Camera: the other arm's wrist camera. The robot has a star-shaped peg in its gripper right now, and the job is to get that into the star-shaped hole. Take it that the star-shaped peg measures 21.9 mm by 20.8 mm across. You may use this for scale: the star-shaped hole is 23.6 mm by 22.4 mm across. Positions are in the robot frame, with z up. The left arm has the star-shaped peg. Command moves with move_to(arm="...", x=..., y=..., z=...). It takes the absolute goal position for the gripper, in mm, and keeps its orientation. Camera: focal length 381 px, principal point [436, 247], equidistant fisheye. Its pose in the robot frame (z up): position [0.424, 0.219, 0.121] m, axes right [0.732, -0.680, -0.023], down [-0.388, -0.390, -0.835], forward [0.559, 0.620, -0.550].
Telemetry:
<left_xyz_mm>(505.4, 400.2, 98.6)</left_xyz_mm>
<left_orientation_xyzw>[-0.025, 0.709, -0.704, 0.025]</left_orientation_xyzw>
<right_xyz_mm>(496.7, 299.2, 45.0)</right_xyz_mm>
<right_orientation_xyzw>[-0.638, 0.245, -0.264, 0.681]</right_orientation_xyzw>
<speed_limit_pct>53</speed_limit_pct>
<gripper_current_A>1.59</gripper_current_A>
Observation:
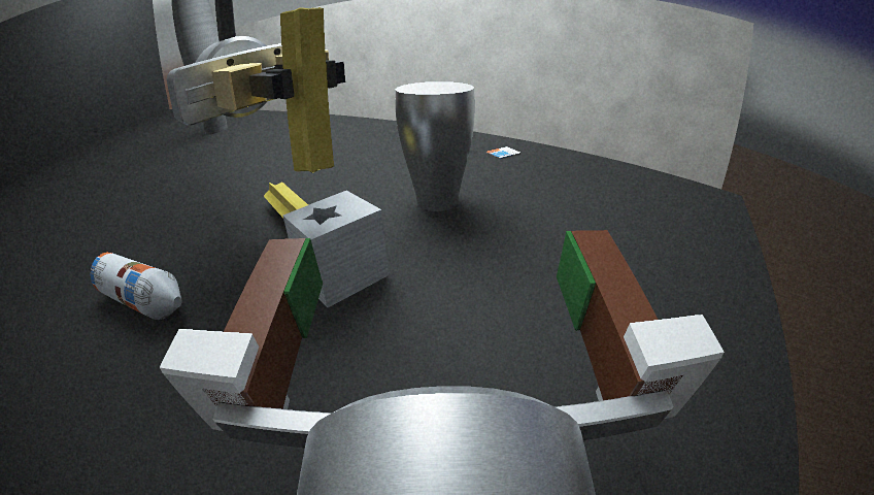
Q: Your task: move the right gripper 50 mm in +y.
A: move_to(arm="right", x=496.7, y=349.2, z=45.0)
